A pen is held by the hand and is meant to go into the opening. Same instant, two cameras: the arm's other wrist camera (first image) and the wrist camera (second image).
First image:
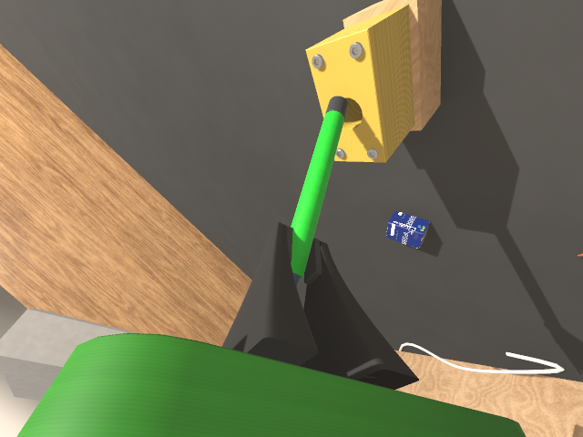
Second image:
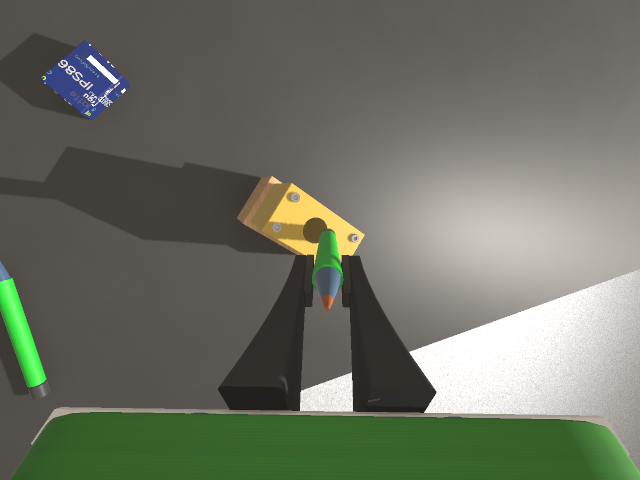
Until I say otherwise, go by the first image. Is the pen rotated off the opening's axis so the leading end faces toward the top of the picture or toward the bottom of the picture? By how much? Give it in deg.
Up, 24°

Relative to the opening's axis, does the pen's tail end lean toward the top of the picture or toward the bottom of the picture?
Down

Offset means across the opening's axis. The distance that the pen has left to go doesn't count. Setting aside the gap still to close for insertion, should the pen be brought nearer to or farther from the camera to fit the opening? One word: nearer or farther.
farther

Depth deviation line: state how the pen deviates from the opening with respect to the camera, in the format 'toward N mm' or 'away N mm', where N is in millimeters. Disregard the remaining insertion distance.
toward 2.2 mm

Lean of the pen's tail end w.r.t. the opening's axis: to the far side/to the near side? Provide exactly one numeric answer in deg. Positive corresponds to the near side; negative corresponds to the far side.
1

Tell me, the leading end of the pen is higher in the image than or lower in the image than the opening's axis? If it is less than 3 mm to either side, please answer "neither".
Higher

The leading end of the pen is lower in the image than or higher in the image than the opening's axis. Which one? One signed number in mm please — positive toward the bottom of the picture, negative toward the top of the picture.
-6.5

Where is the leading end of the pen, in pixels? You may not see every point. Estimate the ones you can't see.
x=338, y=102

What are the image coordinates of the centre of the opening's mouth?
x=347, y=114

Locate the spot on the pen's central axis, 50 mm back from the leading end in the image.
x=312, y=195

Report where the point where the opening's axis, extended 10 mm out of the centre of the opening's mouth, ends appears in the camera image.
x=337, y=123

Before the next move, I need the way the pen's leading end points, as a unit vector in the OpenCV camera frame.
[0.27, -0.89, 0.38]

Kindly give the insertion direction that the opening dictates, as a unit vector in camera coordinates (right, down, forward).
[0.58, -0.65, 0.49]

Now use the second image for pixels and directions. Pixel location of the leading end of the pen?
x=327, y=235

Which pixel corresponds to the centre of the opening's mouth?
x=315, y=230

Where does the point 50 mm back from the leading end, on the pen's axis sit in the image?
x=327, y=255

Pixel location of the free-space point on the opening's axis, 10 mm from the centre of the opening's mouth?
x=322, y=233

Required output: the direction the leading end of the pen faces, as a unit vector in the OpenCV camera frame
[0.01, -0.19, 0.98]

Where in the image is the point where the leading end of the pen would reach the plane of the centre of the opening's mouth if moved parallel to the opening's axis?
x=325, y=234

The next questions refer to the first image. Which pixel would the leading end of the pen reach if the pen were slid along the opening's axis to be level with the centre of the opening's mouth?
x=342, y=99

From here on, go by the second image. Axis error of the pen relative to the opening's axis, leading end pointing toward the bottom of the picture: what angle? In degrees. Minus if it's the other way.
-8
